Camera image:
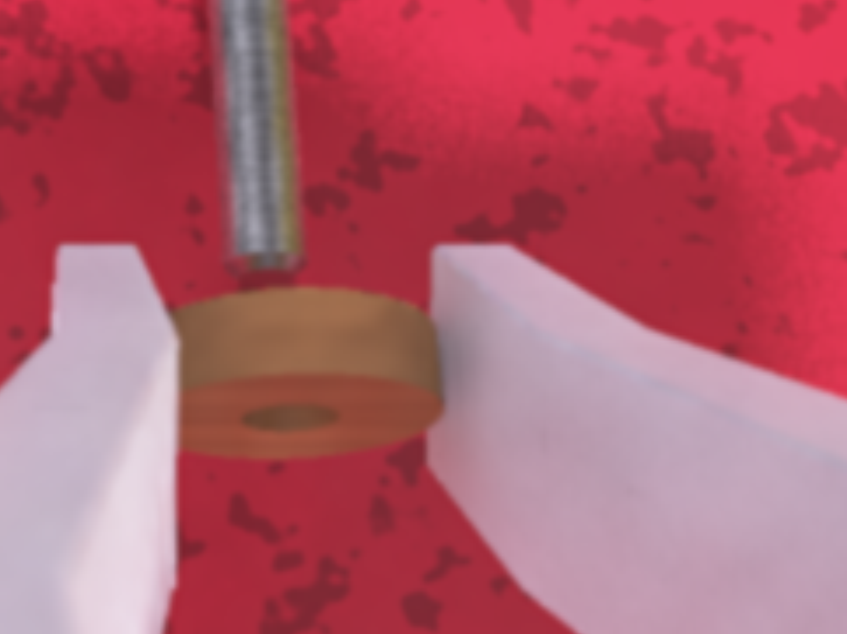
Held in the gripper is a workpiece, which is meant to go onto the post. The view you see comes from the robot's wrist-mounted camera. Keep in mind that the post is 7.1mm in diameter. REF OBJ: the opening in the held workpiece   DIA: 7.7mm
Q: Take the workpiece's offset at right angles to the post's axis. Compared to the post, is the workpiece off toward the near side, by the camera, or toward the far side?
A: Toward the near side, 9.2 mm.
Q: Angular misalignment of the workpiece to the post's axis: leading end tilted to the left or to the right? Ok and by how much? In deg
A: 0 degrees
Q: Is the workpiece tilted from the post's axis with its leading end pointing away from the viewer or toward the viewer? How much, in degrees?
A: 0 degrees
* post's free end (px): (266, 278)
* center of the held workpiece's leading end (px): (285, 336)
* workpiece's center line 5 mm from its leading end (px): (289, 397)
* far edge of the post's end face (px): (267, 287)
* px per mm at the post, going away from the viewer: 4.0
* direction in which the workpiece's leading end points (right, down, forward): [0.00, -0.91, 0.41]
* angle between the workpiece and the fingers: 58 degrees
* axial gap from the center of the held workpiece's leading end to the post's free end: 8.2 mm
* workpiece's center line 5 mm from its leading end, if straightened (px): (289, 397)
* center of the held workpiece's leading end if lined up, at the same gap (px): (272, 371)
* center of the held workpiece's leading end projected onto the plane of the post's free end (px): (278, 239)
